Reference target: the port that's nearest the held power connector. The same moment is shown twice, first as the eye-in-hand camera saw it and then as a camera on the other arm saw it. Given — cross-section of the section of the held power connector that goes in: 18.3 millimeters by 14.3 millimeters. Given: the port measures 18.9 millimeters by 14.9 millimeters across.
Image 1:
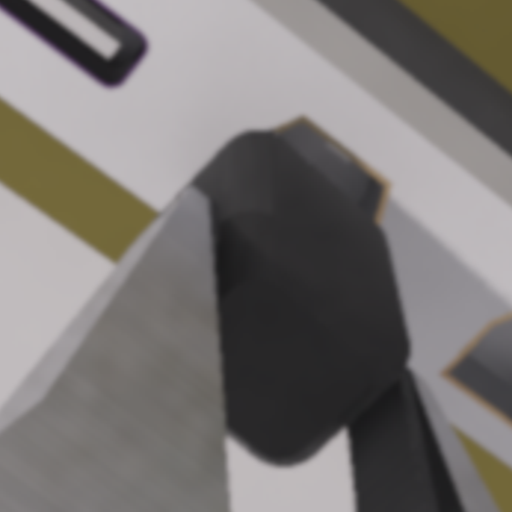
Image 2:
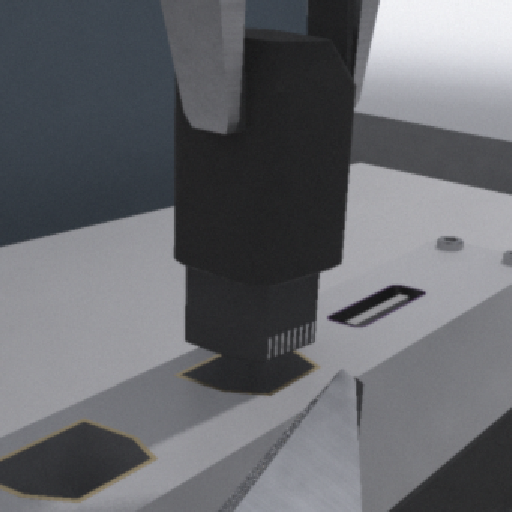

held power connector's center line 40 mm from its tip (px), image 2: (267,85)
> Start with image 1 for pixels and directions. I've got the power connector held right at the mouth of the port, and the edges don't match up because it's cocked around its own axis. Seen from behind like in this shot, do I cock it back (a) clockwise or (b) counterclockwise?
b
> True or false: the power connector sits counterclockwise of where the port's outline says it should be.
False.
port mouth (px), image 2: (254,368)
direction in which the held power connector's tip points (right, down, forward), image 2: [-0.11, 0.89, 0.44]
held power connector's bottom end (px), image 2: (256,341)
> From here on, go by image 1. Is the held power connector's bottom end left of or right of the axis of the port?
left
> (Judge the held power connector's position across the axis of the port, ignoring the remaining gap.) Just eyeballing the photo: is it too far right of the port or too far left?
It's too far left.
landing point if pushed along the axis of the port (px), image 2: (256,357)
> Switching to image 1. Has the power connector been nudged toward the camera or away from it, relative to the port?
Toward it
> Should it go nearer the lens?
No
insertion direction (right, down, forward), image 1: [-0.01, -0.41, 0.91]
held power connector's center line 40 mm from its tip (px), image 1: (268,340)
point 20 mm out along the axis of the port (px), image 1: (311,262)
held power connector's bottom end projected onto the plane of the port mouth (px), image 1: (269,195)
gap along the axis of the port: 3.0 mm
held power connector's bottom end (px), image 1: (270,203)
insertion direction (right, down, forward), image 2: [-0.07, 0.89, 0.46]
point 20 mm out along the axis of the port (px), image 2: (254,247)
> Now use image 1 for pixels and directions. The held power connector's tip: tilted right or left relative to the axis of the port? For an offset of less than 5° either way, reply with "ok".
ok
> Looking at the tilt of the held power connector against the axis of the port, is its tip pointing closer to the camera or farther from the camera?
farther
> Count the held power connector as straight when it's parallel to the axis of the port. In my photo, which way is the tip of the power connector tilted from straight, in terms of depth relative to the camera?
Away from the camera
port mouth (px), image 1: (305,198)
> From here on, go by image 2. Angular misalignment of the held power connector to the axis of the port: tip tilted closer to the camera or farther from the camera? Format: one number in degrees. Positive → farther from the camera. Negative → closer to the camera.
-1
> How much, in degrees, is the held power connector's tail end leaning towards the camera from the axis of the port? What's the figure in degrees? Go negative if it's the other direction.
-1
